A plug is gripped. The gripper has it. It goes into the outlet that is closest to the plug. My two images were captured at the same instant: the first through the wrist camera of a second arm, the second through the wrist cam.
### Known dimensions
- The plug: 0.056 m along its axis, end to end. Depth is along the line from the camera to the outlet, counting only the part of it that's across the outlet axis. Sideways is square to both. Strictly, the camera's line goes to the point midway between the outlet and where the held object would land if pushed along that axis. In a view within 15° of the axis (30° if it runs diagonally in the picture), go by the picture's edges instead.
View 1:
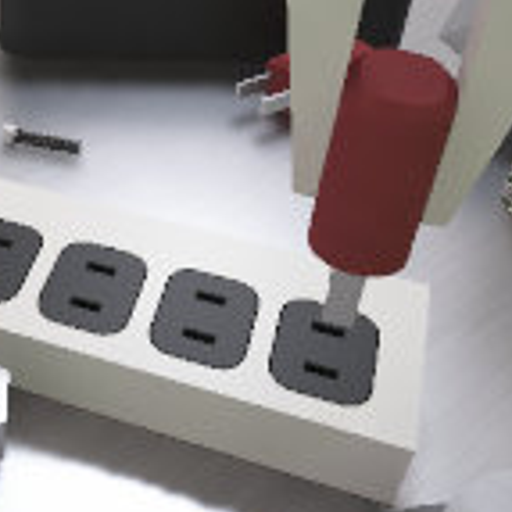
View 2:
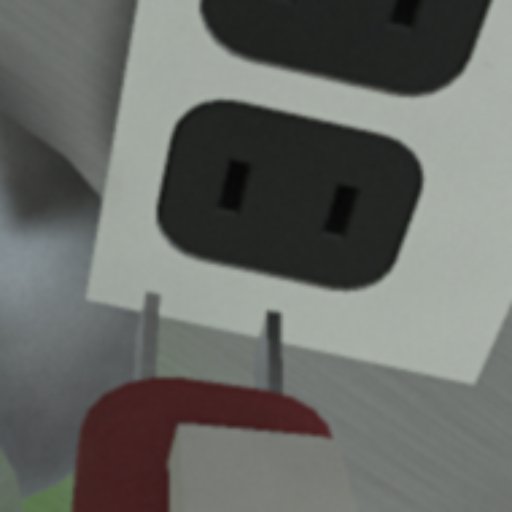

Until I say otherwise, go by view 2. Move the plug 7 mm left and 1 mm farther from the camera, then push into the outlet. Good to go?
No. That move goes the wrong way. Tilt the plug's rear end 6 deg left, pivoting on its leading end. Move the plug 7 mm right and 1 mm farther from the camera. Then guide it straight in.

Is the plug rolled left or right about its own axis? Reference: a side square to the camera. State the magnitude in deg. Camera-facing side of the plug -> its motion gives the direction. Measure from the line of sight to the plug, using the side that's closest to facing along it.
right, 10 deg

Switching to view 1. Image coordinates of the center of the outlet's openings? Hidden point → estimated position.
(324, 349)

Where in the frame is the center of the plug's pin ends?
(339, 303)

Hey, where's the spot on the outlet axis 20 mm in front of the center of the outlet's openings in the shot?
(341, 292)

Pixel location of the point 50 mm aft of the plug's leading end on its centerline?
(395, 104)

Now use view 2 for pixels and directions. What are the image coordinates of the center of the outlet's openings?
(286, 200)

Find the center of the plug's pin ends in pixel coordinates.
(208, 321)

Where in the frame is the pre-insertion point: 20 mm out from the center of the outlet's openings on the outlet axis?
(272, 315)

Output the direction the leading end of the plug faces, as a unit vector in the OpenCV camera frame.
[0.01, -0.75, 0.66]

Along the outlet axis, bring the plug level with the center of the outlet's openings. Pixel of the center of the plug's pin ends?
(230, 186)

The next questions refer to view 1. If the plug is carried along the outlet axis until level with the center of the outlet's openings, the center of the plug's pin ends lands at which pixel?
(319, 371)
